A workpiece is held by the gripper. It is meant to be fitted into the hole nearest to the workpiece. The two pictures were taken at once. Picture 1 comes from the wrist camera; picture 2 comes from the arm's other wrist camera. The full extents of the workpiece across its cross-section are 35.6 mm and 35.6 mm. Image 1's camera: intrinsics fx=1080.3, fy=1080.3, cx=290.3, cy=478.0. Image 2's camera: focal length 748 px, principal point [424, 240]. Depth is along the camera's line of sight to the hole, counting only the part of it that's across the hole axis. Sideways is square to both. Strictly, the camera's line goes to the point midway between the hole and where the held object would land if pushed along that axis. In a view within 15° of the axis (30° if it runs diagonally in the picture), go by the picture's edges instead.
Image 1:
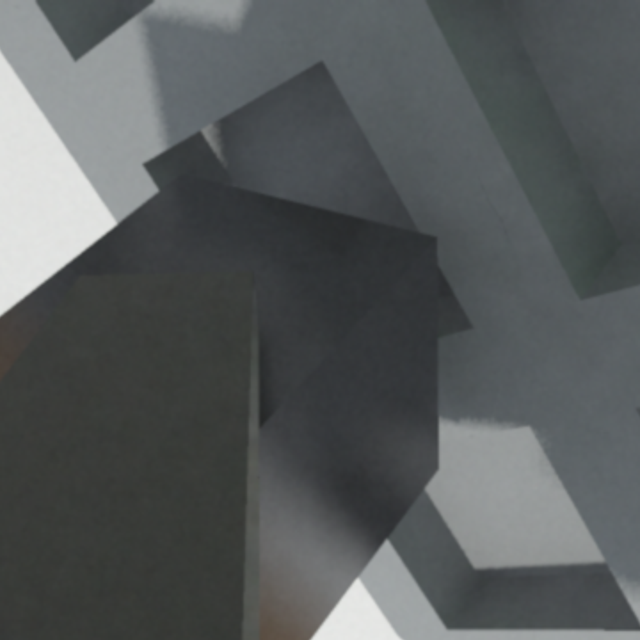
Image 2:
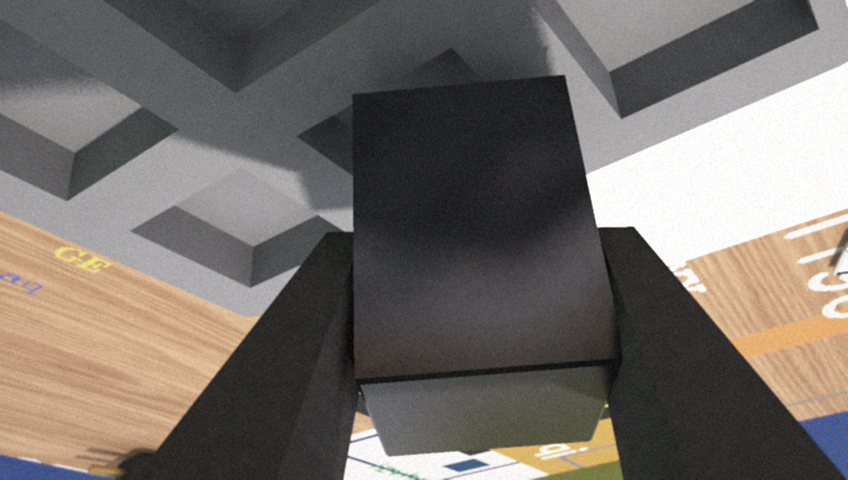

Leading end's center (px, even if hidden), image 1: [316, 323]
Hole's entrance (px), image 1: [299, 242]
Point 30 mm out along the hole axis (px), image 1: [159, 372]
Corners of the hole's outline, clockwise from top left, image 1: [141, 164], [322, 59], [474, 328], [282, 378]
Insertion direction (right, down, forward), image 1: [0.54, -0.63, 0.56]
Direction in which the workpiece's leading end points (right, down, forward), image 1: [0.54, -0.63, 0.56]
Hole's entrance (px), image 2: [427, 143]
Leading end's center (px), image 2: [460, 148]
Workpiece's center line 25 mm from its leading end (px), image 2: [473, 263]
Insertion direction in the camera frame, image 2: [-0.06, -0.85, 0.53]
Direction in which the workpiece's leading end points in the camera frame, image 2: [-0.06, -0.85, 0.53]
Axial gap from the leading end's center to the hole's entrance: 7.1 mm
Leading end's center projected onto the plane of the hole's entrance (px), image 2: [457, 119]
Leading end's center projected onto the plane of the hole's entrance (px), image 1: [345, 294]
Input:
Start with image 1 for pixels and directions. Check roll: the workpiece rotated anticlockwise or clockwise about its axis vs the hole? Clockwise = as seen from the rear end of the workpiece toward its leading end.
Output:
Clockwise
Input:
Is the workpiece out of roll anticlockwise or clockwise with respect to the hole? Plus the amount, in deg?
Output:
Clockwise, 32°
